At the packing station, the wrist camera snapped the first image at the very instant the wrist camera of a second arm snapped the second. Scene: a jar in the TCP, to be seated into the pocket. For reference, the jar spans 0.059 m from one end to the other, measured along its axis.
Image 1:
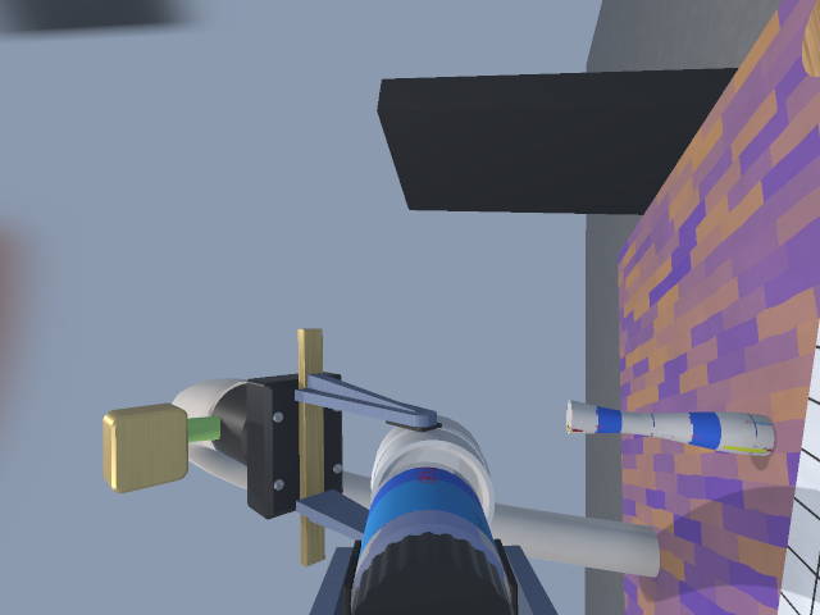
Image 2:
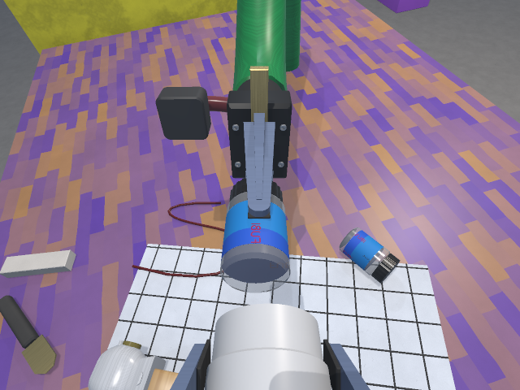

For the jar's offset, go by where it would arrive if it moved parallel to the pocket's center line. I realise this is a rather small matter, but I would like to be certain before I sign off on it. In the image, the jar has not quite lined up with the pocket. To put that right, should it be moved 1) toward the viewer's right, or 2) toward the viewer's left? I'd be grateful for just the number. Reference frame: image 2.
1
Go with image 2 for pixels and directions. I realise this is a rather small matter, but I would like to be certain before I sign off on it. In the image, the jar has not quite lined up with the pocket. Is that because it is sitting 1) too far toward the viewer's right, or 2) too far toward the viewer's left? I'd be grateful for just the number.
2
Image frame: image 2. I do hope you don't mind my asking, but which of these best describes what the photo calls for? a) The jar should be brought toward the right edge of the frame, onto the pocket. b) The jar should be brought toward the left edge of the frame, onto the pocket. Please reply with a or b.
a
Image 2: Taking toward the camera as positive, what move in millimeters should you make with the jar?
-3 mm
